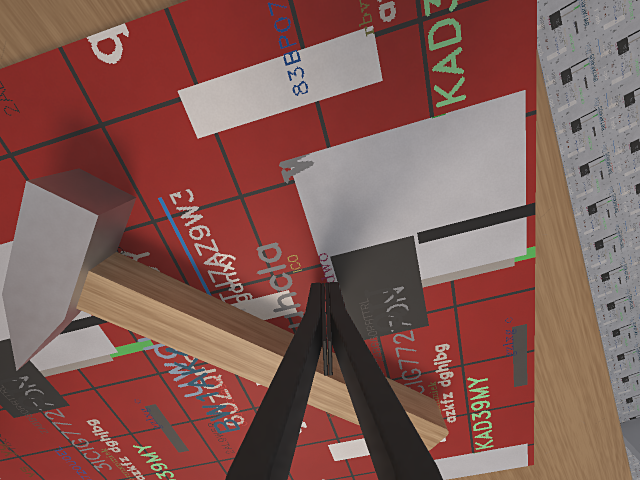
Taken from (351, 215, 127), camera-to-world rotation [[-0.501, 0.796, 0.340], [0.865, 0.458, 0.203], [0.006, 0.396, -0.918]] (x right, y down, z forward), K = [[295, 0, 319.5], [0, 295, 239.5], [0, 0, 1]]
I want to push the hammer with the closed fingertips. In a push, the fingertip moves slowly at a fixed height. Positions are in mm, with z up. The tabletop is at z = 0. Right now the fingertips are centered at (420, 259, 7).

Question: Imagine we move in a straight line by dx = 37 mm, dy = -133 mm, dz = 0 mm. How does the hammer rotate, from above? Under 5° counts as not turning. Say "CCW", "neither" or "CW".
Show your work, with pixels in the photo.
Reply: The push goes from (325, 297) to (18, 231).
In the photo, it goes mostly left.
The center of mass is at (97, 278). Projected to the push's height, it's at (104, 272).
The push's line passes above the center of mass.
Pushing left, above the center of mass, turns it counterclockwise.
Answer: CCW

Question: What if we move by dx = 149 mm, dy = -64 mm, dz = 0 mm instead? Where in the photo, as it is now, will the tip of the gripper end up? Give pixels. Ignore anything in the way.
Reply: (112, 431)

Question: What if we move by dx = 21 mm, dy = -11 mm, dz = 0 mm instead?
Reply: (285, 320)

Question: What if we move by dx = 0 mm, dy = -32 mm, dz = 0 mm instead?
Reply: (266, 269)

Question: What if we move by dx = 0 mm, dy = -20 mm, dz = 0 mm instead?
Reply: (289, 280)
